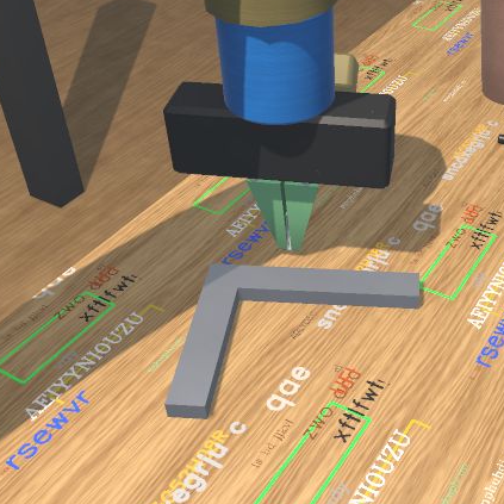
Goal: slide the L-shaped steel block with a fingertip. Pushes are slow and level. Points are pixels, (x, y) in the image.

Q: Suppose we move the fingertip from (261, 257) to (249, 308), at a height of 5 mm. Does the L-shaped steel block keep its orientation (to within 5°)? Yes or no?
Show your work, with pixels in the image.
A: In the image, it goes mostly down.
The center of mass is at (270, 310).
The push's line passes left of the center of mass.
Pushing down, left of the center of mass, turns it counterclockwise.
Answer: No
